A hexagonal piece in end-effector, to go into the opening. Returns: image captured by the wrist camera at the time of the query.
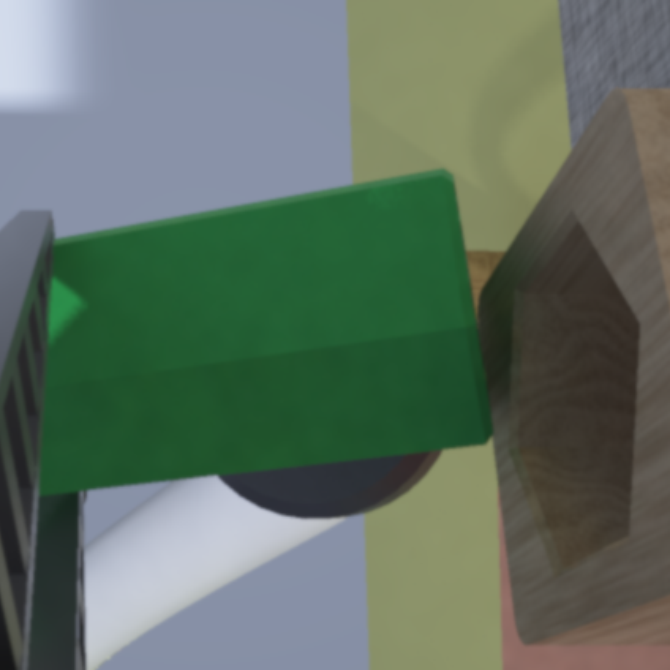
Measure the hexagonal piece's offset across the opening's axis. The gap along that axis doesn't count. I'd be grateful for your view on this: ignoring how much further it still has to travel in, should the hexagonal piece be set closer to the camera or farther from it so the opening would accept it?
closer
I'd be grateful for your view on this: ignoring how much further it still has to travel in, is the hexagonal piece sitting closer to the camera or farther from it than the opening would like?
farther
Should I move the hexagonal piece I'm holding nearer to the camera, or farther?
I should move it nearer.
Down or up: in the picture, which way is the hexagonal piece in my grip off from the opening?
up
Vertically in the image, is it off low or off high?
High
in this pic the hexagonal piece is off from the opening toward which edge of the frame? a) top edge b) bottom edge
a
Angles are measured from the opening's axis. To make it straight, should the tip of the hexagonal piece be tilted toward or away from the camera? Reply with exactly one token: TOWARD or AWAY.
AWAY
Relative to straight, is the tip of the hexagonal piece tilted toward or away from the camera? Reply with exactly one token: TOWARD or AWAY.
TOWARD
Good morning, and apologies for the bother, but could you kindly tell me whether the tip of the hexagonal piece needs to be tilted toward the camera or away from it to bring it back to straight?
Away
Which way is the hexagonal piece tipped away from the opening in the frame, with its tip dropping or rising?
rising
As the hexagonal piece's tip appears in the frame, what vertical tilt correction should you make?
Tip tilted down
